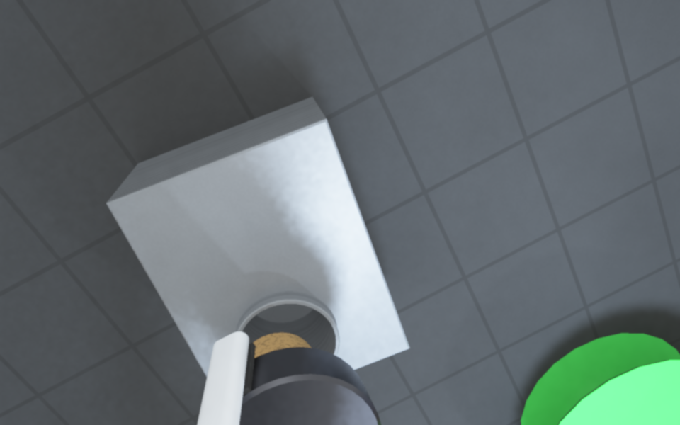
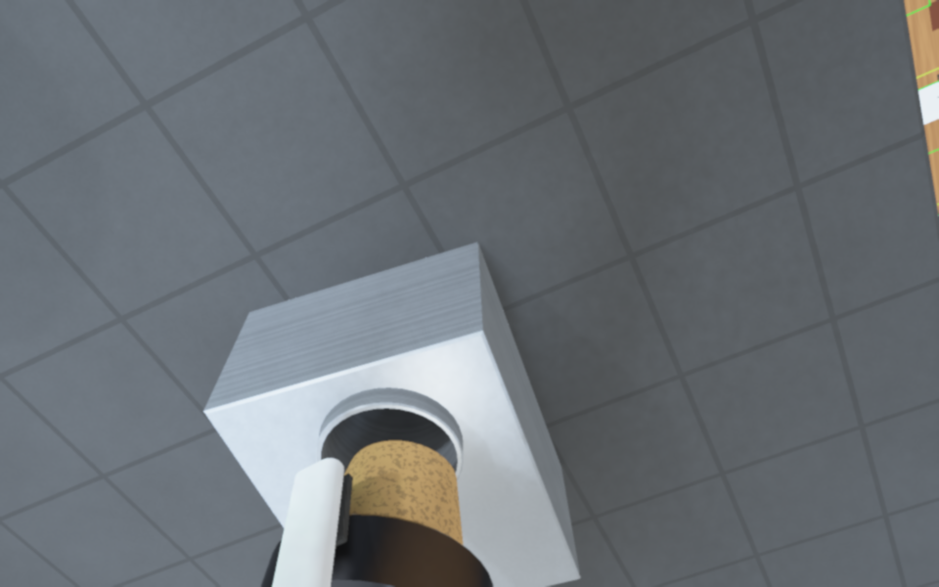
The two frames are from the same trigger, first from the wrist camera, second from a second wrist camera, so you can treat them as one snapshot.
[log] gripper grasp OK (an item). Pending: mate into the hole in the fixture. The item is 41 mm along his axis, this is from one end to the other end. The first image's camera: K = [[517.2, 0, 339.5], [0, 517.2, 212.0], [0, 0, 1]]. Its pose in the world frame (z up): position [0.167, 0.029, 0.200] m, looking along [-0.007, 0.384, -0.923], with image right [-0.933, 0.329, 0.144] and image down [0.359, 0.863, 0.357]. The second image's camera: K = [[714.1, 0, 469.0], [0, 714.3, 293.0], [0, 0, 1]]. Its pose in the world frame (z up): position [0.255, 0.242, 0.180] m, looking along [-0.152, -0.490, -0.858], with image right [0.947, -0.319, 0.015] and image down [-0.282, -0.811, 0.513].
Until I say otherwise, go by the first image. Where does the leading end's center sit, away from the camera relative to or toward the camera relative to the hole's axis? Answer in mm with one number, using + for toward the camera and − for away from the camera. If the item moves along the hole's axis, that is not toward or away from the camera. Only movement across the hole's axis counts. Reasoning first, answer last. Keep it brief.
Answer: The first image: leading end at [277, 367], hole at [287, 346]
The second image: leading end at [402, 478], hole at [389, 461]
Let g be the gap along the axis, d the offset away from the first image's camera, and s the offset to the right in the first image
s ≈ -3.9 mm
In the first image it looks 6.4 mm out along the axis: 0.58 g + 0.81 d + 0.02 s = 6.4
In the second image it looks 3.5 mm out along the axis: 0.7 g - 0.71 d + 0.1 s = 3.5
Solving: g = 7.9 mm, d = 2.3 mm
=> -2.3
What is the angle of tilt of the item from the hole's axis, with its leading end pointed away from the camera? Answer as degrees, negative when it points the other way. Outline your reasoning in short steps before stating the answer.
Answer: Leading end at [277, 367]
20 mm back along its center line: [286, 404]
If it were straight, that would be at [279, 411]
The difference has a component of 5.0 px toward the camera
At about 2.73 px/mm, that's 5.0 / 2.73 = 1.8 mm
Its back end leans asin(1.8 / 20) = 5° that way, so its leading end points away from the camera
=> 5
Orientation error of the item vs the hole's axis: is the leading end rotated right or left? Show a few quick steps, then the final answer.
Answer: Leading end at [277, 367]
20 mm back along its center line: [286, 404]
If it were straight, that would be at [279, 411]
The difference has a component of 6.9 px right
At about 3.46 px/mm, that's 6.9 / 3.46 = 2.0 mm
Its back end leans asin(2.0 / 20) = 6° that way, so its leading end points left
=> left
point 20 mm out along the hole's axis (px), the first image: [291, 385]
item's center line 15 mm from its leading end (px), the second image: [391, 533]
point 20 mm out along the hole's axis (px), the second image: [382, 526]
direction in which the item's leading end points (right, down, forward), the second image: [0.08, -0.59, 0.80]
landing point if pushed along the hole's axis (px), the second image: [405, 453]
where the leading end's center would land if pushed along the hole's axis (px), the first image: [276, 352]
